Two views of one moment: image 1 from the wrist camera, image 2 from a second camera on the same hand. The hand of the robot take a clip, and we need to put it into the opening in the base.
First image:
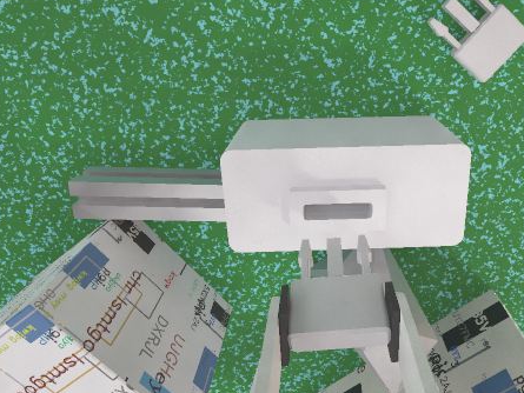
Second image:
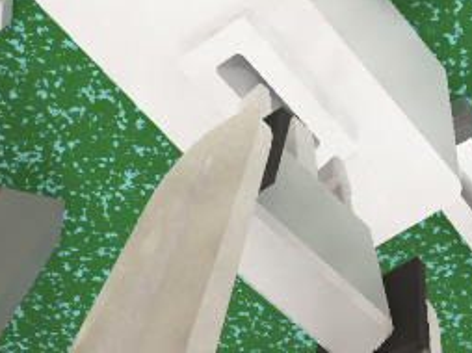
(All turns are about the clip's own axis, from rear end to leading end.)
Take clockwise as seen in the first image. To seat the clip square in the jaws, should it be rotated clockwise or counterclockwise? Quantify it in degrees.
Clockwise, 4°
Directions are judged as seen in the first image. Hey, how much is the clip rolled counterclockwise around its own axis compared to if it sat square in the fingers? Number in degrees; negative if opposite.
4
